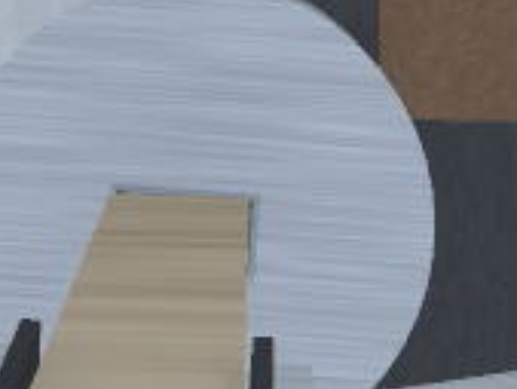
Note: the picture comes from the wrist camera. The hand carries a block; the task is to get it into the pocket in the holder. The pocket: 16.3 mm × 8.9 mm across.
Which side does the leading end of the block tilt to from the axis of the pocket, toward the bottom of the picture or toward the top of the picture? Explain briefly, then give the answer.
Leading end at [178, 231]
50 mm back along its center line: [153, 361]
If it were straight, that would be at [154, 338]
The difference has a component of 23.1 px toward the bottom of the picture
At about 11.85 px/mm, that's 23.1 / 11.85 = 1.9 mm
Its tail end leans asin(1.9 / 50) = 2° that way, so its leading end points toward the top of the picture
Final answer: Up
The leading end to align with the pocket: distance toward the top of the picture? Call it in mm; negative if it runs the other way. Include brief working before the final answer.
Leading end at [178, 231], pocket at [182, 234]
Gap along the axis ≈ 12.5 mm
Pushed straight in, it lands at [182, 212]
Its miss has a component of 21.5 px toward the top of the picture
Scale that way ≈ 8.53 px/mm
Offset = 21.5 / 8.53 = 2.5 mm
Final answer: -2.5
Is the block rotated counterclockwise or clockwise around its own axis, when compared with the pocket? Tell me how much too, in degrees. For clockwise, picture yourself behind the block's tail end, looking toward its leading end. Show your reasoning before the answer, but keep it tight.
Across its leading end, its midline runs from [110, 229] to [247, 232]
Matched to the pocket, that would run from [110, 226] to [247, 236]
So it's rolled about 3° counterclockwise
Final answer: 3° counterclockwise
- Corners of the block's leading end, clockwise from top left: [109, 194], [248, 197], [246, 268], [110, 265]
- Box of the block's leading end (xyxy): [109, 194, 248, 268]
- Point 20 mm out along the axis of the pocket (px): [175, 267]
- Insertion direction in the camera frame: [0.03, -0.38, 0.93]
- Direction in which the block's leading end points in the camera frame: [0.03, -0.41, 0.91]
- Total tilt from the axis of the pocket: 2°
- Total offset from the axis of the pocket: 2.5 mm
